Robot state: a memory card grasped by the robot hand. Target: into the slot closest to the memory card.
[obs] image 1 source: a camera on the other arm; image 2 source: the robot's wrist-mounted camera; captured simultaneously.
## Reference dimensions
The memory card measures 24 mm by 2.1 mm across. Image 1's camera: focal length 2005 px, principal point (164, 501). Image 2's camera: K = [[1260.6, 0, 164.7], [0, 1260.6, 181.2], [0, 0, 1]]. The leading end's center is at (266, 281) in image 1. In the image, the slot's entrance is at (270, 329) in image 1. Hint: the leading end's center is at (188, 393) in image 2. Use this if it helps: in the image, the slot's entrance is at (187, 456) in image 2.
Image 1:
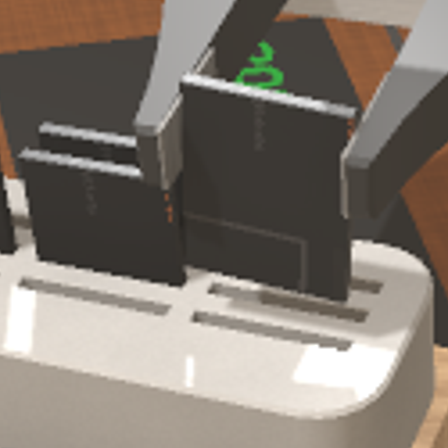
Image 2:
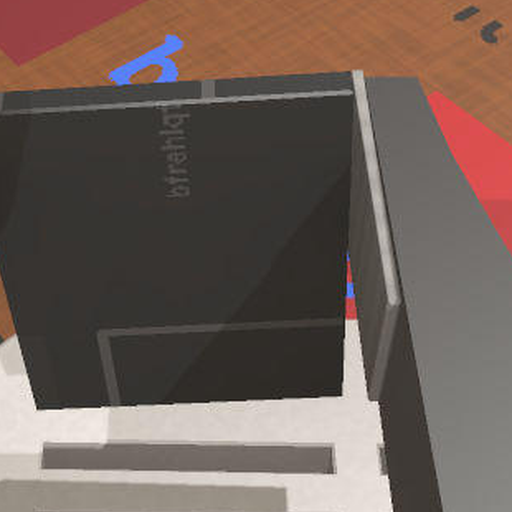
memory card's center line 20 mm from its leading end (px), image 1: (267, 168)
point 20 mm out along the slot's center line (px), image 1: (261, 220)
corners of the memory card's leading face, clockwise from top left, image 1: (190, 258), (349, 295), (344, 305), (185, 267)
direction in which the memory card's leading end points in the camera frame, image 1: [0.03, 0.68, 0.73]
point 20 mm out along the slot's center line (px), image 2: (190, 306)
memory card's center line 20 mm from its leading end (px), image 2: (169, 224)
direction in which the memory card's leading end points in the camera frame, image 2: [0.08, 0.69, 0.72]
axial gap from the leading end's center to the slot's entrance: 0.0091 m
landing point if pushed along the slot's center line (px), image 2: (187, 456)
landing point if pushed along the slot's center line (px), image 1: (270, 329)
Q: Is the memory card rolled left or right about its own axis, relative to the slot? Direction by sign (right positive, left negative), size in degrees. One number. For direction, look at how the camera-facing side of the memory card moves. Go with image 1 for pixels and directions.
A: +1
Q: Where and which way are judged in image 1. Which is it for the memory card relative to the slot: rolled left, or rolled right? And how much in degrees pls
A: 1° right
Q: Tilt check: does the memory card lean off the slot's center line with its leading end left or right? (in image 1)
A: left
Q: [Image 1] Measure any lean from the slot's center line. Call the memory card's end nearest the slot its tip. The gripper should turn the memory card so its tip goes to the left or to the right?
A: So the tip goes to the right.
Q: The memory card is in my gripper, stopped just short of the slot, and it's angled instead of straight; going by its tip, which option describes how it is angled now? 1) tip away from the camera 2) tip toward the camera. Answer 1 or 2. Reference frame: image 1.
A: 1
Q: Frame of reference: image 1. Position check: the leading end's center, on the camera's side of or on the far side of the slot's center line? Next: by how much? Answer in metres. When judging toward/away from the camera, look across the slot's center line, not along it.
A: 0.0000 m
